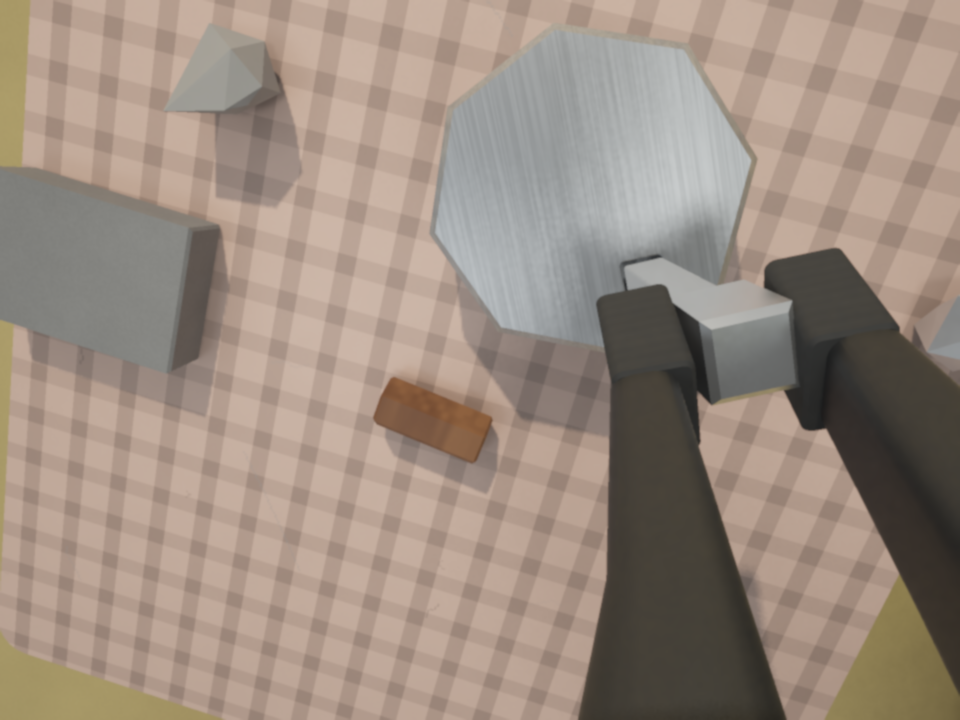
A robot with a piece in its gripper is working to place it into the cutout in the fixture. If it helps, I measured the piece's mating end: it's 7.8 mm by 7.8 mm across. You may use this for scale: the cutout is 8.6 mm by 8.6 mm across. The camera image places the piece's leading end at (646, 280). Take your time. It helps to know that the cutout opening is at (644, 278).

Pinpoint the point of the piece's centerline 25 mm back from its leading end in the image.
(683, 306)
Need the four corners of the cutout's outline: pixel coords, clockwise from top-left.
(620, 262), (661, 253), (668, 294), (627, 302)
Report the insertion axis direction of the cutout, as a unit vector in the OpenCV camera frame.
[0.13, -0.26, 0.96]
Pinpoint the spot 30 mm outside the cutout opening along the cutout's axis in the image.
(664, 303)
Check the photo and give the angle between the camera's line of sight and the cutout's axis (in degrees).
10
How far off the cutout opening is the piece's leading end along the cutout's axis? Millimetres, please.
Hard to tell when looking along the axis: roughly 0 to 14 mm. A look from the side would settle it.
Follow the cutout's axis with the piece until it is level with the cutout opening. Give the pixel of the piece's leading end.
(642, 275)
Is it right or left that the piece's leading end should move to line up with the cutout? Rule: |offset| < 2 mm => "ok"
ok
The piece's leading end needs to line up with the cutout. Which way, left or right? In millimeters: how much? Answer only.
0 mm
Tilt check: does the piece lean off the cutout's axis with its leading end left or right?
Left
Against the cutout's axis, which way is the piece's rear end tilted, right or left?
Right
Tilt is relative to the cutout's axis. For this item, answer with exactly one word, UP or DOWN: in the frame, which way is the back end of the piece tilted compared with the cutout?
DOWN
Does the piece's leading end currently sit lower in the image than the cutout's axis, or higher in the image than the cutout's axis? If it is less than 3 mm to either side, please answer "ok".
ok
